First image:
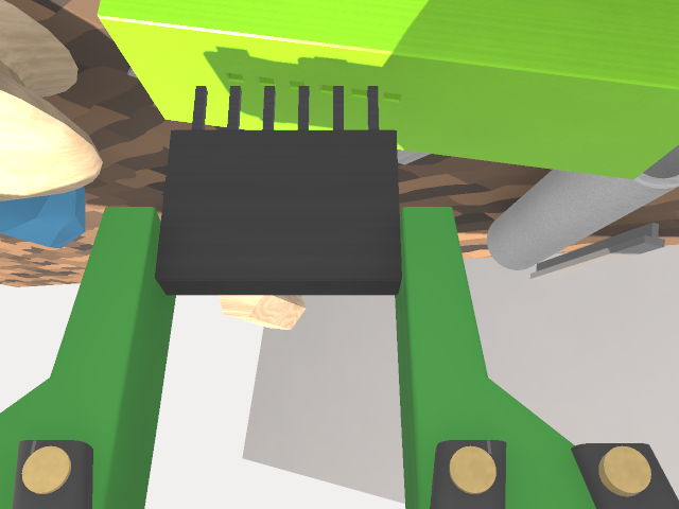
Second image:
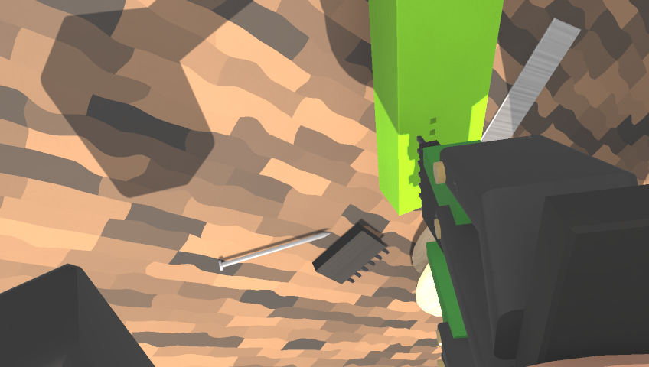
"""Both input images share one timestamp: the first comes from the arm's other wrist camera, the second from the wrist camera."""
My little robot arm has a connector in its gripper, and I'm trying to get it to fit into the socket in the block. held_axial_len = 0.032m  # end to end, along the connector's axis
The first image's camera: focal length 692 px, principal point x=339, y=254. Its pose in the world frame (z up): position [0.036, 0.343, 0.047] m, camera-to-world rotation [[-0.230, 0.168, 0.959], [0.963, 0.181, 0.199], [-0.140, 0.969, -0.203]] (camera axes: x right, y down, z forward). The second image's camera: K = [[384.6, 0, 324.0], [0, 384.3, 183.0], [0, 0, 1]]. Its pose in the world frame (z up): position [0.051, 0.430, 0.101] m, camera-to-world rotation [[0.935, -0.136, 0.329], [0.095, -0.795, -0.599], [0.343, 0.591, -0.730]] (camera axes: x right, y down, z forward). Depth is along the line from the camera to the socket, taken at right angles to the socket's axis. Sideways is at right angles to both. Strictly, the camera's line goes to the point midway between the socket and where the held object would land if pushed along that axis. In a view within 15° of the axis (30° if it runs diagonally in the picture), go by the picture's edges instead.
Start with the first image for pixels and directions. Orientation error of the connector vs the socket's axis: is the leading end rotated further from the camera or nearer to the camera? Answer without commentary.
further
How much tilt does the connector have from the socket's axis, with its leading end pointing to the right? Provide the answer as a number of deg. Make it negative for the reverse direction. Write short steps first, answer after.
Leading end at x=287, y=88
30 mm back along its center line: x=280, y=277
If it were straight, that would be at x=253, y=286
The difference has a component of 24.9 px to the right
At about 7.39 px/mm, that's 24.9 / 7.39 = 3.4 mm
Its rear end leans asin(3.4 / 30) = 7° that way, so its leading end points to the left
Final answer: -7
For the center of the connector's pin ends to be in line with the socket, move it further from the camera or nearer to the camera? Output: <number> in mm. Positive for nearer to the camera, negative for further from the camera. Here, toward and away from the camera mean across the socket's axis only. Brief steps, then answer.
The first image: leading end at x=287, y=88, socket at x=312, y=87
The second image: leading end at x=419, y=167, socket at x=432, y=149
Let g be the gap along the axis, d the offset away from the first image's camera, and s the offset to the right in the first image
s ≈ -3.9 mm
In the first image it looks 0.8 mm out along the axis: 0.91 g + 0.42 d + 0.01 s = 0.8
In the second image it looks 7.9 mm across the axis (down is positive): -0.72 d - 0.69 s = 7.9
Solving: g = 4.3 mm, d = -7.2 mm
Final answer: -7.2
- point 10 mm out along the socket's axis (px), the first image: x=303, y=145
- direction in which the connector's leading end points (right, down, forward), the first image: [0.00, -0.92, 0.39]
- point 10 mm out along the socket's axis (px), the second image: x=447, y=163
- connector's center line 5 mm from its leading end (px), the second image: x=424, y=174
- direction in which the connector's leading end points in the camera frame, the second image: [-0.14, -0.53, 0.83]
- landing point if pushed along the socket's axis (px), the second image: x=414, y=161
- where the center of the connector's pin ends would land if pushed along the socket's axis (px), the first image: x=291, y=62
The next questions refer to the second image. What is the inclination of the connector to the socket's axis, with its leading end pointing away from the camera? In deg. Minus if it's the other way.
13
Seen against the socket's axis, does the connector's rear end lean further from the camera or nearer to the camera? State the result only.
nearer
